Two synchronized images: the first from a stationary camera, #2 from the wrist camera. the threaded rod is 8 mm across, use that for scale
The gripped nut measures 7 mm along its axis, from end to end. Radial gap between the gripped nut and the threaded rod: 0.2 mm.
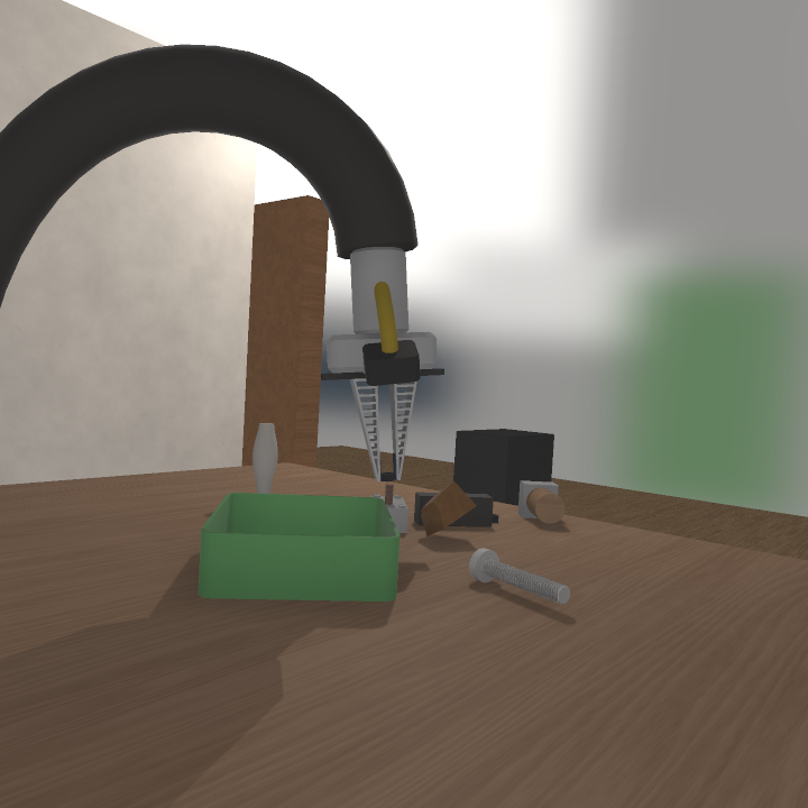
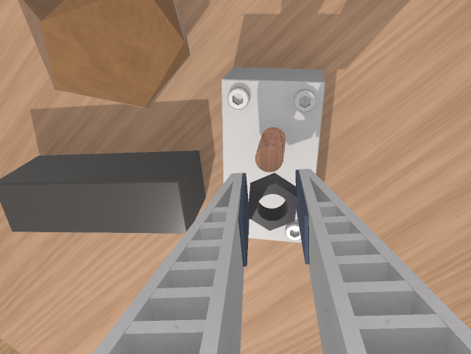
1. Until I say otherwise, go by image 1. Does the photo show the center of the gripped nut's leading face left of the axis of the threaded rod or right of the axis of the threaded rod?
Left
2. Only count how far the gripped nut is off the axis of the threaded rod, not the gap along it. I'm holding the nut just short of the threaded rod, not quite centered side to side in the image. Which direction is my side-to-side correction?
Rightward.
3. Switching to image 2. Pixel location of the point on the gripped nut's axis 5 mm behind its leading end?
(272, 204)
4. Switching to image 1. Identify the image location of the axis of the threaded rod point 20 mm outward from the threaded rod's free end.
(390, 462)
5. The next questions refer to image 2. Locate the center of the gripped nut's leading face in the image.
(271, 195)
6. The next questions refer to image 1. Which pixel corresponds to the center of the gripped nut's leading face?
(387, 480)
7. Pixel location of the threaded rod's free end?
(389, 484)
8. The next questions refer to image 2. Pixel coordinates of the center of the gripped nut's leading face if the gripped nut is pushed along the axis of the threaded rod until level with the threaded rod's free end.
(272, 192)
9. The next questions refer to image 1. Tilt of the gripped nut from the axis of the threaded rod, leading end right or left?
Right
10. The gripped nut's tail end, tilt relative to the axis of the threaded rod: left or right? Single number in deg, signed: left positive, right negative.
6
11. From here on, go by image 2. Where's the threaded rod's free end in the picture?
(268, 160)
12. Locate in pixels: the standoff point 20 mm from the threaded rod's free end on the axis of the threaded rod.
(262, 193)
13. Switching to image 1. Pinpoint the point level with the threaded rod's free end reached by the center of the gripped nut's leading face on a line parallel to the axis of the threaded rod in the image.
(387, 482)
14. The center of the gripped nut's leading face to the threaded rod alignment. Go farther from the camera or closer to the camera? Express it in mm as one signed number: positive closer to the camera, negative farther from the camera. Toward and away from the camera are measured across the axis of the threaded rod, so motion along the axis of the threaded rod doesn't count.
10
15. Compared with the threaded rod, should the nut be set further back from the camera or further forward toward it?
Further forward
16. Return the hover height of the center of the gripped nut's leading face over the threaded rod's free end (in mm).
2 mm
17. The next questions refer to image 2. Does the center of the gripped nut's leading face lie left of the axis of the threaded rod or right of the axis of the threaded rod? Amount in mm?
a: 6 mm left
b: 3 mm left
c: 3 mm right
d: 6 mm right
c
